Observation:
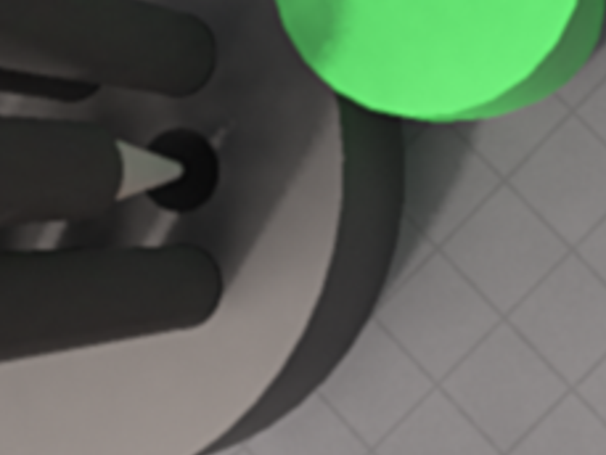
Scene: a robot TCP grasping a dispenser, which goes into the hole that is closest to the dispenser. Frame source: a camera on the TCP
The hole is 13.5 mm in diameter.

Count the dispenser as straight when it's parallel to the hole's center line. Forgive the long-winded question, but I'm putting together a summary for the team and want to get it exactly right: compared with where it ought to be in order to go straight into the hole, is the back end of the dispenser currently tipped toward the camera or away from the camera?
Toward
